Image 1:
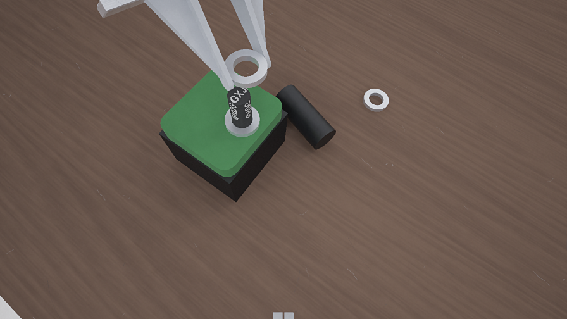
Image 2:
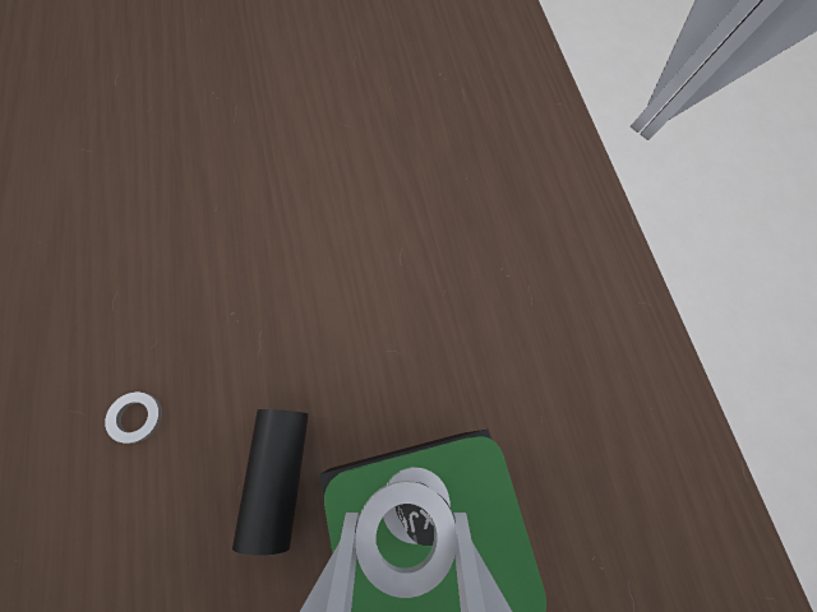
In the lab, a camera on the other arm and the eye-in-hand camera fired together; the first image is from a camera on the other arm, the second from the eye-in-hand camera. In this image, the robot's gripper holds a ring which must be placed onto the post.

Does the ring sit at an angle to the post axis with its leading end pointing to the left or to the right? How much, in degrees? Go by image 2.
0°
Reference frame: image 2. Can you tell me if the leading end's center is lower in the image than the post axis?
Yes
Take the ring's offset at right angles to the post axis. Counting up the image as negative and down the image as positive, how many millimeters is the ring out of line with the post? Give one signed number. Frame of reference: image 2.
+1.3 mm
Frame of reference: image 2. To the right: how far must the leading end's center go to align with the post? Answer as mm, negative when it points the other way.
9.5
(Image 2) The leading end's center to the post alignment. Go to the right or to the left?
Right
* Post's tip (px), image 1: (238, 93)
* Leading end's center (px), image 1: (246, 71)
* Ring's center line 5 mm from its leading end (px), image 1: (245, 66)
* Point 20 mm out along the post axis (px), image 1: (235, 75)
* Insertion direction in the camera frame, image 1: [-0.05, 0.41, 0.91]
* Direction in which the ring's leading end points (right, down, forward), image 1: [-0.05, 0.41, 0.91]
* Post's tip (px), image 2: (428, 518)
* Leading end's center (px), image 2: (405, 533)
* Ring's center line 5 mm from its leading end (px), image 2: (406, 537)
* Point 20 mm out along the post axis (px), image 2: (438, 530)
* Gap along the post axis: 16.5 mm
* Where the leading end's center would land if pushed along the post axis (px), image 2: (400, 523)
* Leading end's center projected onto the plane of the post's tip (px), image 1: (247, 85)
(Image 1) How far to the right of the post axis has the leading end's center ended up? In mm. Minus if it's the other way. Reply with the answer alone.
7.3
